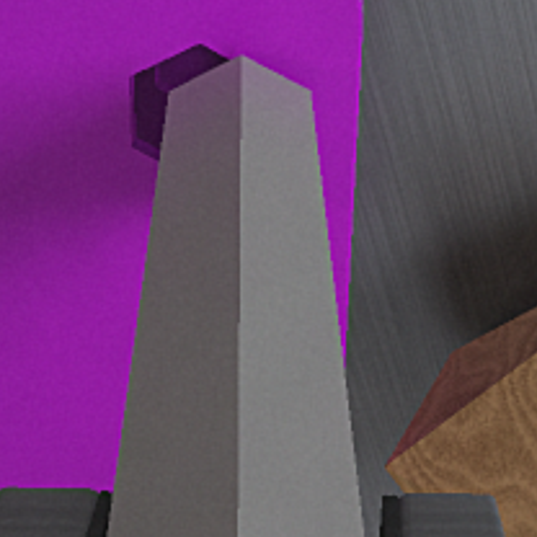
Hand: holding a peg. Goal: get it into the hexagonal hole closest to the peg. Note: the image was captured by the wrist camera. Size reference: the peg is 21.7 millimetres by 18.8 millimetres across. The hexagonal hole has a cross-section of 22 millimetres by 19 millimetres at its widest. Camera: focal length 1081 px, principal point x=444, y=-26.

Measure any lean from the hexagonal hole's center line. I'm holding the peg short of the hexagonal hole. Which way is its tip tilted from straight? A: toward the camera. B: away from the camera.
B
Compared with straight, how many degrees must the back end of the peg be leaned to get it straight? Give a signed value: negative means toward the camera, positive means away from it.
+2°
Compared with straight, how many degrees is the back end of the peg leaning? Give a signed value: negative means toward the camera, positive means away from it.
-2°
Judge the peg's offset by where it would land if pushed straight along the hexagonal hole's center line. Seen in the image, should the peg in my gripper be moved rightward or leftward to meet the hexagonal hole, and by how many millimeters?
Leftward, 5 mm
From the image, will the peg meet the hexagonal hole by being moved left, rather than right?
Yes
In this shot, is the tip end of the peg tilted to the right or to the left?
It's tilted to the left.
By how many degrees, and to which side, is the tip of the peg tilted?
6° to the left
